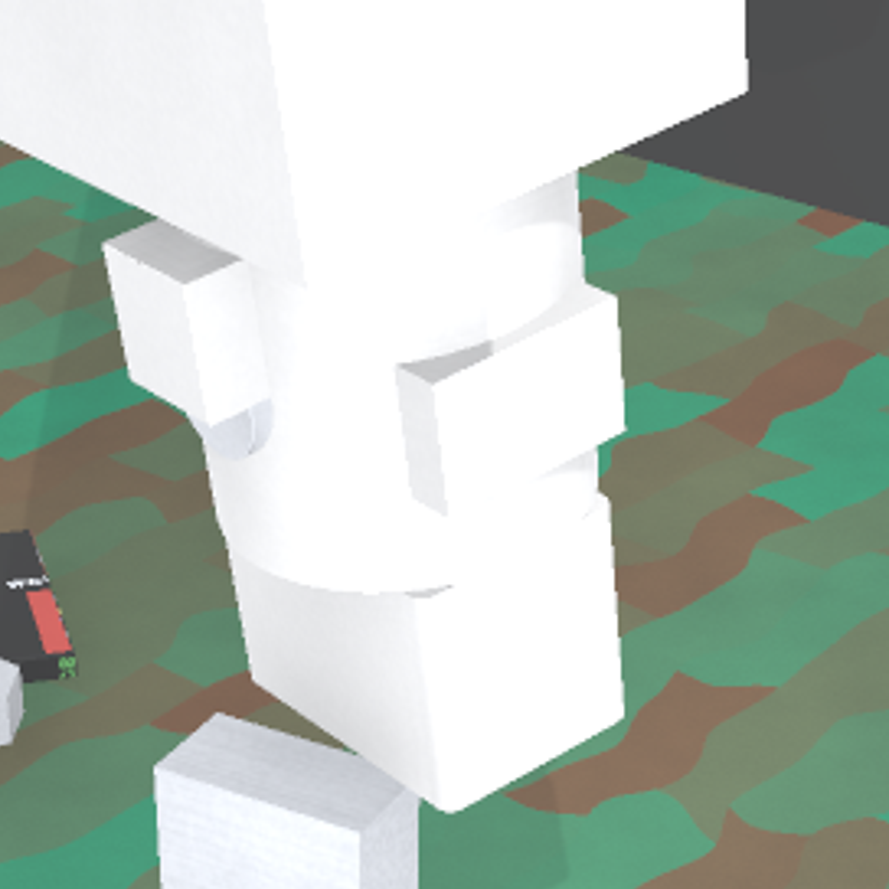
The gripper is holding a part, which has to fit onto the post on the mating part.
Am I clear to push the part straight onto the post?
Not yet. Tilt the part's upper end 7.3° right and 3.1° farther from the camera, pivoting on its lower end. Turn it 24.0° counterclockwise, as seen from its upper end. Shift the part 14.3 mm left and 10.2 mm closer to the camera. Then slide it straight on.
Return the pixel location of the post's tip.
(286, 770)
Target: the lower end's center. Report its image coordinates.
(432, 696)
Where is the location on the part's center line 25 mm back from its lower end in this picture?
(403, 474)
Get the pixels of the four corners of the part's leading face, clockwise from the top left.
(246, 678), (418, 589), (631, 716), (449, 818)
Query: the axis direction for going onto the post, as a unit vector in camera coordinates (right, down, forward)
[0.02, 0.79, 0.61]
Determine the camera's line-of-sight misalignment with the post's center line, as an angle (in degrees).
57.2
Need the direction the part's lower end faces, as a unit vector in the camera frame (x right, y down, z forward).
[0.15, 0.75, 0.64]
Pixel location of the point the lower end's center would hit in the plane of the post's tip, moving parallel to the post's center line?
(432, 714)
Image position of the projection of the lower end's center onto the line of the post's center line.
(285, 752)
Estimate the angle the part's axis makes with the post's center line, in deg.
7.9
